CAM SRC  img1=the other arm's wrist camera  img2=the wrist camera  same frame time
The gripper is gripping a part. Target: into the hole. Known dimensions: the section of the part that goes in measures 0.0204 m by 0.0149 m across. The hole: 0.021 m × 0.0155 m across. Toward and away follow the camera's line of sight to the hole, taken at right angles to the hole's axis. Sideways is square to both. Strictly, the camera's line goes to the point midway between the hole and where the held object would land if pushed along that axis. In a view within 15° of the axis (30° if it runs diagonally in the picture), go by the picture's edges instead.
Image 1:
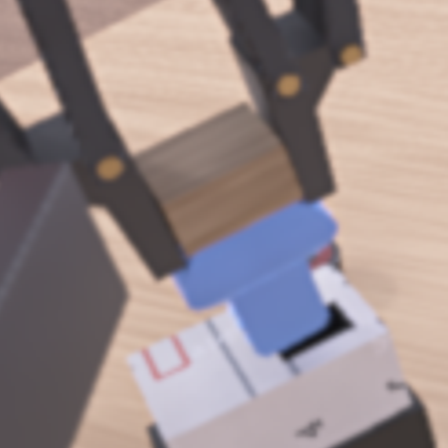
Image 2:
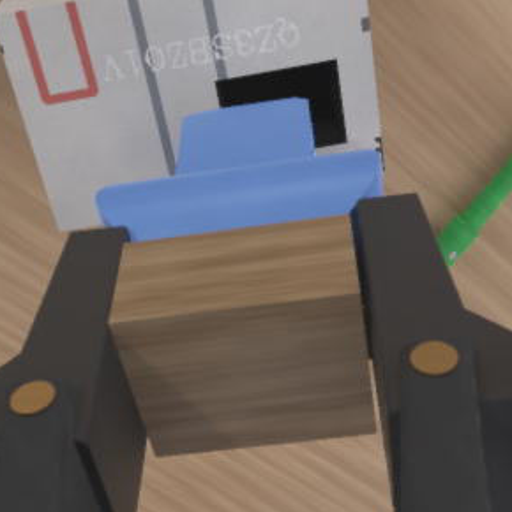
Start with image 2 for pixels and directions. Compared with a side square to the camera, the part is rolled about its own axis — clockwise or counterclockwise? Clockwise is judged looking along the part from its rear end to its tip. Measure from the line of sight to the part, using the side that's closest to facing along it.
counterclockwise
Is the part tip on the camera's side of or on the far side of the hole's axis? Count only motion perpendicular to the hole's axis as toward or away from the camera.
far side
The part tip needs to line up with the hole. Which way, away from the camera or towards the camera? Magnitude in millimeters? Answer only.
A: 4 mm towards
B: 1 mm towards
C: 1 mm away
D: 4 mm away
B
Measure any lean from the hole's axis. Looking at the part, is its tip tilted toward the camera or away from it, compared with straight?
toward
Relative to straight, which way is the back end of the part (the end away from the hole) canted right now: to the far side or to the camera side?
Far side
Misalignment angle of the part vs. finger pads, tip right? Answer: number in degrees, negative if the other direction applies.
0
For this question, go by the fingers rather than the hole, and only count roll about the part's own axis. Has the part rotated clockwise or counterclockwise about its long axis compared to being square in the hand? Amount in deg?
1° counterclockwise
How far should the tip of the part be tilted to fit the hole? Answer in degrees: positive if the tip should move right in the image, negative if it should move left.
-5°
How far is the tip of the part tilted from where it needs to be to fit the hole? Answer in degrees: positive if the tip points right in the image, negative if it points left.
+5°
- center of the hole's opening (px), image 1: (309, 330)
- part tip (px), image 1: (286, 328)
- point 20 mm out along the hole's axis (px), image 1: (289, 269)
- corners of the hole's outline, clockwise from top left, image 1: (263, 333), (334, 299), (357, 327), (283, 363)
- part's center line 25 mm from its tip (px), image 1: (255, 259)
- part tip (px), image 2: (252, 135)
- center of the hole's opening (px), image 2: (282, 112)
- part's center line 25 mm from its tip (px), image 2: (251, 219)
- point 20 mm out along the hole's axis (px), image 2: (293, 158)
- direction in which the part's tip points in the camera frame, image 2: [0.00, -0.63, 0.78]
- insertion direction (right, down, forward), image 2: [-0.06, -0.52, 0.85]
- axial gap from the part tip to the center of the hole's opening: 5 mm
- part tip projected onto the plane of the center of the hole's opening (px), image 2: (251, 125)
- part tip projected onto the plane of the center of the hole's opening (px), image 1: (291, 342)
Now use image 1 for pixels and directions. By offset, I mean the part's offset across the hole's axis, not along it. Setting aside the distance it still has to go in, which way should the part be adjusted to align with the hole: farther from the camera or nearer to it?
Farther
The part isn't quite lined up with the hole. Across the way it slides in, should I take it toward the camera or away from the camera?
away
